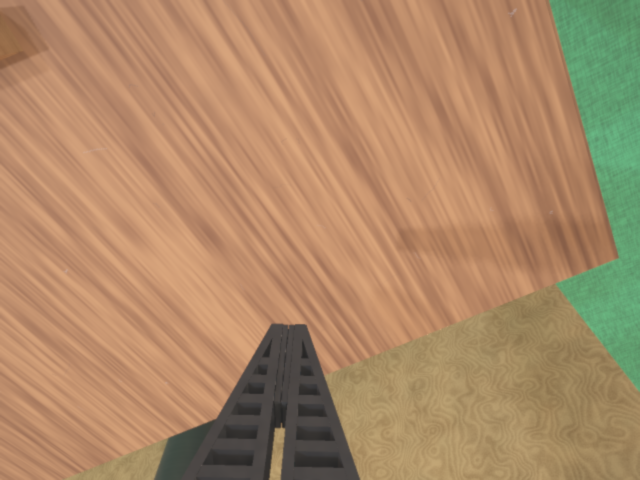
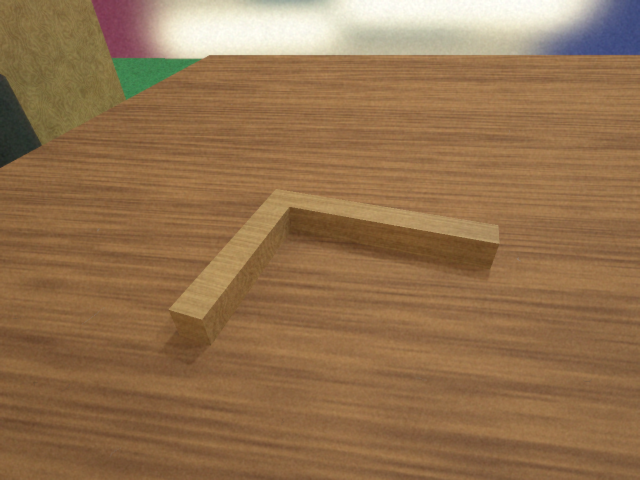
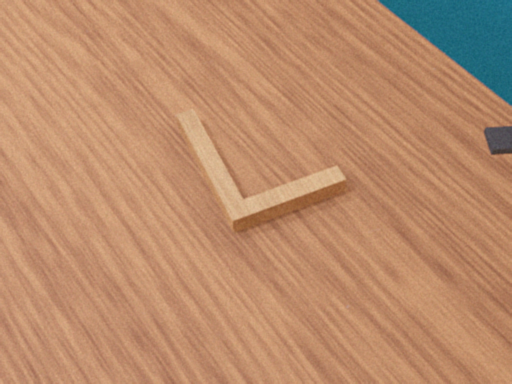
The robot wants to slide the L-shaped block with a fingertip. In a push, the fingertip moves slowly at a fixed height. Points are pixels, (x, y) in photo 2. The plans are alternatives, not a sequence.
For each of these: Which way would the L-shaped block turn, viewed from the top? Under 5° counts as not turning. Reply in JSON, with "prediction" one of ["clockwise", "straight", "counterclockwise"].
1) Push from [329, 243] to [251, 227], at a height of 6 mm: {"prediction": "straight"}
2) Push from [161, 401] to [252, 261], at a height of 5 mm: {"prediction": "clockwise"}
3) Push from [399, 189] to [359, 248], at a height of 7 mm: {"prediction": "clockwise"}
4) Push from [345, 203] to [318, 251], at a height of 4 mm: {"prediction": "straight"}
